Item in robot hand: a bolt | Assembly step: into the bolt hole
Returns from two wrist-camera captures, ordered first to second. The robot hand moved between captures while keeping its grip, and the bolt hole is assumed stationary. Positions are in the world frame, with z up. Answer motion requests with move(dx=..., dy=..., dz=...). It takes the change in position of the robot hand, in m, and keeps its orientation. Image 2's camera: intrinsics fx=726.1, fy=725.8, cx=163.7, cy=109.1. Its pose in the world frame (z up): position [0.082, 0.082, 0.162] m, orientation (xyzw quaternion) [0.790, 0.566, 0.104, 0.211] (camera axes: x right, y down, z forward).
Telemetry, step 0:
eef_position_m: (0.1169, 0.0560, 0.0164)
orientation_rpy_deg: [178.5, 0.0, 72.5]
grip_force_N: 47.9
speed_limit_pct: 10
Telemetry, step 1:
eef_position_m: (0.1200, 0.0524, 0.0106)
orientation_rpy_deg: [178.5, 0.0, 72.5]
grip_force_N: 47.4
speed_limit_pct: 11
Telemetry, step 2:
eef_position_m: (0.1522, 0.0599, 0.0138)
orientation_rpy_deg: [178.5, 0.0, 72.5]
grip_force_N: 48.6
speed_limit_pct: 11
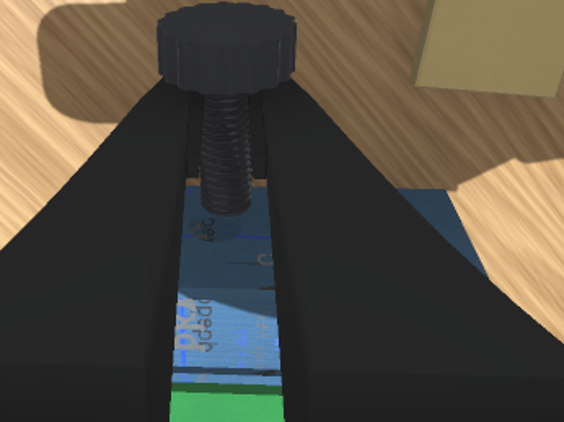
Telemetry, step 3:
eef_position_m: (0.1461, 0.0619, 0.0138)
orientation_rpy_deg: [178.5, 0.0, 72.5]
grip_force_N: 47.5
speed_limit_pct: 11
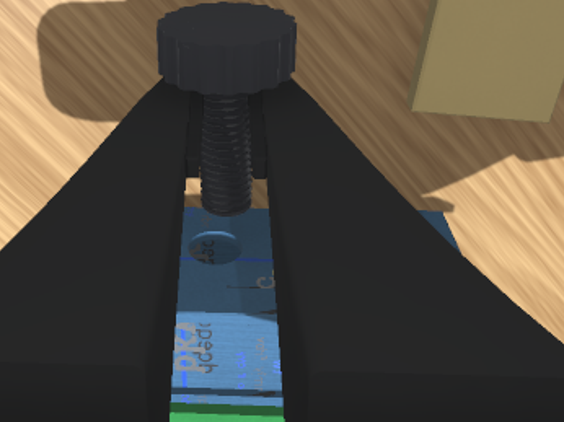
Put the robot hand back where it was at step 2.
move(dx=0.0061, dy=-0.0020, dz=0.0000)
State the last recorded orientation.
[178.5, 0.0, 72.5]
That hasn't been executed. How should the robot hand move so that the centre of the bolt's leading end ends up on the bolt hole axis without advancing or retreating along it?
move(dx=-0.0008, dy=-0.0025, dz=0.0022)
